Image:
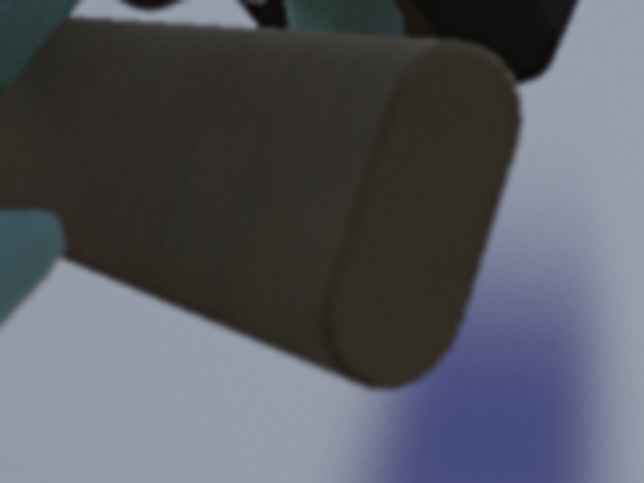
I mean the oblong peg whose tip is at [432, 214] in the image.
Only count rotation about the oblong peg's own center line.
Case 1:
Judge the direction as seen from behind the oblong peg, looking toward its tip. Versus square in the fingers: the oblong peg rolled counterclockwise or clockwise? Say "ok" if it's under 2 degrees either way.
Clockwise
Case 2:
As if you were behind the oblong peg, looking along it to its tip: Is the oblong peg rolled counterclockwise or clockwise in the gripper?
Clockwise
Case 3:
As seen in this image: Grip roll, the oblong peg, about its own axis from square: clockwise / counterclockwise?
Counterclockwise
